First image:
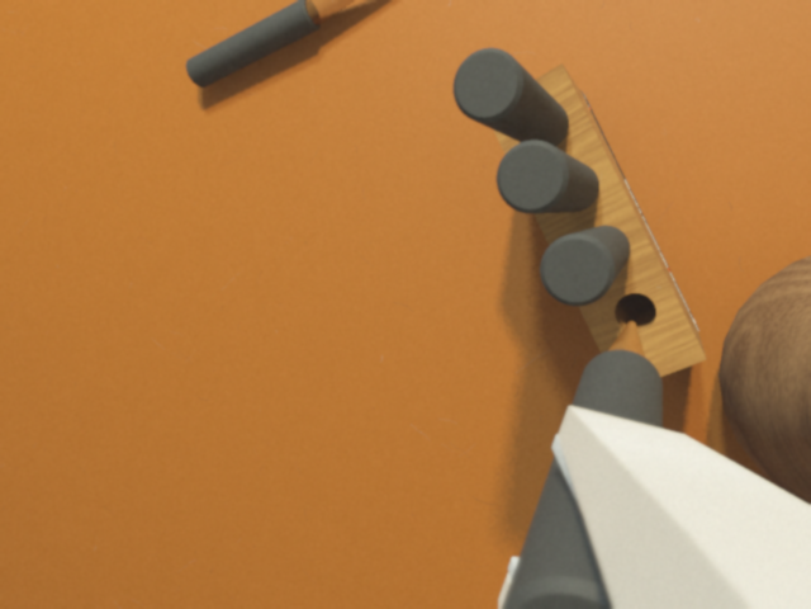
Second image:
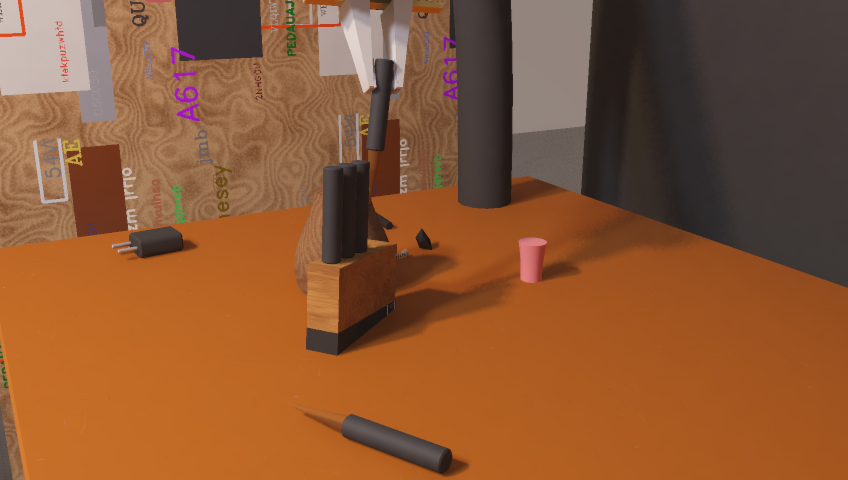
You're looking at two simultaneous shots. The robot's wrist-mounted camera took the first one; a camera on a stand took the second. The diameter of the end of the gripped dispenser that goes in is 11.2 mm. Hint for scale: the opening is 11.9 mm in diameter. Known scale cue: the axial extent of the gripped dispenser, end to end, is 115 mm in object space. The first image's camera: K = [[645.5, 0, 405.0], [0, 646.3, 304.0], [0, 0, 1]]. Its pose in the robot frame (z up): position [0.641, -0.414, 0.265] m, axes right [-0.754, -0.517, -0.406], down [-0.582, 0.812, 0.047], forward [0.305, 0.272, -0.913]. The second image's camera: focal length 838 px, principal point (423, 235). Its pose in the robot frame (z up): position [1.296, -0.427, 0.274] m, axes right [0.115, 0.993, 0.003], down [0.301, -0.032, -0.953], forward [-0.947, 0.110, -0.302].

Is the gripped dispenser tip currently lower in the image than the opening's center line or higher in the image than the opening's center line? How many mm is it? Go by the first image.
higher, 1.9 mm
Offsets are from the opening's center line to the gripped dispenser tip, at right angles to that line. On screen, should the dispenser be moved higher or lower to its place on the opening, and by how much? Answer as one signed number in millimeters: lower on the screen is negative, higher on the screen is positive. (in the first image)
-1.9 mm
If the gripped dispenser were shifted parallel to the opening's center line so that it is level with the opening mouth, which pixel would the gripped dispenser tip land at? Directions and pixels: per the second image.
(368, 246)
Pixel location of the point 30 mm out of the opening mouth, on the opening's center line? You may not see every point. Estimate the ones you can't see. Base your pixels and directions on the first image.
(630, 329)
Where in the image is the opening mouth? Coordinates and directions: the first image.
(635, 312)
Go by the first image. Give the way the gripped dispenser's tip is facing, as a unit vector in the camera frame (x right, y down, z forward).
[0.36, -0.23, 0.90]
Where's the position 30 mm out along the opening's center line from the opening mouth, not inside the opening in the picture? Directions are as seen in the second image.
(371, 209)
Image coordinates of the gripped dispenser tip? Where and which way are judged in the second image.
(369, 203)
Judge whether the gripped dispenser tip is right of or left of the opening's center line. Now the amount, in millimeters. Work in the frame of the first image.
right, 0.3 mm
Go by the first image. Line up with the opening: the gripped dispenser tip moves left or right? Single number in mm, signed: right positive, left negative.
-0.3
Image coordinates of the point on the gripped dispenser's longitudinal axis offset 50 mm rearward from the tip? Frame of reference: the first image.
(619, 398)
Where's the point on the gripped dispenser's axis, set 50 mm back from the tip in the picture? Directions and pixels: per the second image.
(375, 141)
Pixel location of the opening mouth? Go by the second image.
(370, 245)
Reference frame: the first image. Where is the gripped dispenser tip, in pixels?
(631, 325)
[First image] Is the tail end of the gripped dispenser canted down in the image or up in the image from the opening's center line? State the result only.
down
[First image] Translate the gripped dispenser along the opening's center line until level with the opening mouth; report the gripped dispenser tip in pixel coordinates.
(636, 306)
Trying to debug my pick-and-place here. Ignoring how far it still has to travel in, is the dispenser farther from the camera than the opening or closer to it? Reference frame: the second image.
Closer
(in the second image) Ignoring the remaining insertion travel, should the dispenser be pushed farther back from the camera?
Yes.
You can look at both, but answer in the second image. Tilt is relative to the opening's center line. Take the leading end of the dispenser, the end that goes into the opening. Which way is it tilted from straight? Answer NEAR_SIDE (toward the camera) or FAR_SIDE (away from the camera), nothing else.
NEAR_SIDE
